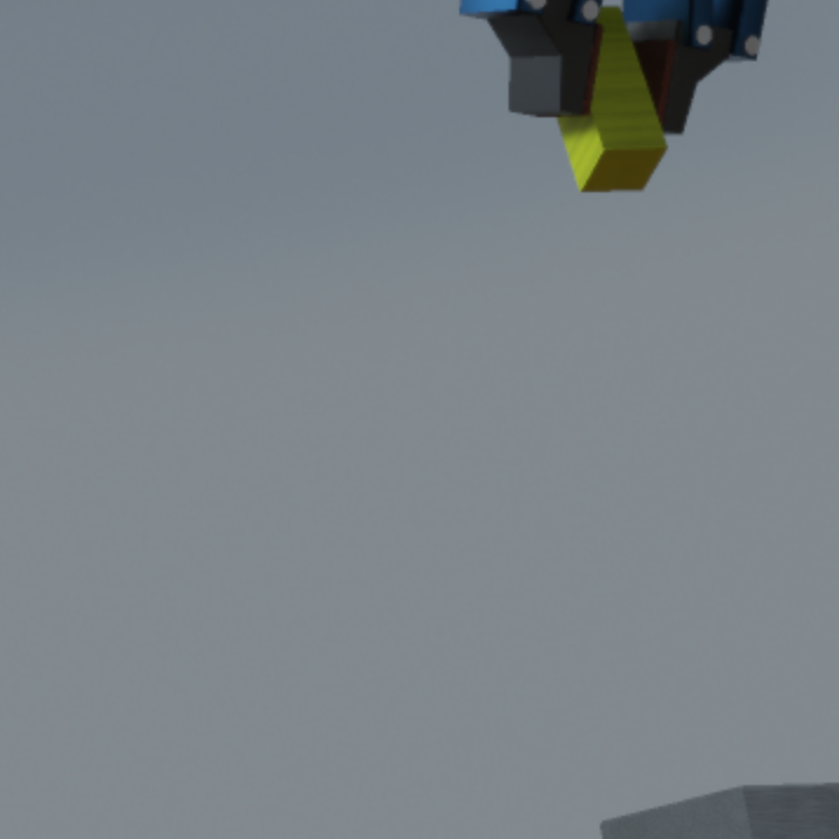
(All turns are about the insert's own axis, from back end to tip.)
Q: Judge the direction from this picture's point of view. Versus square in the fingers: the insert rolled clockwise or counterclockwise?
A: Counterclockwise
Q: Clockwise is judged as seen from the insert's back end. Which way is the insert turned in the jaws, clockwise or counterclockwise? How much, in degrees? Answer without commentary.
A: 15 deg clockwise
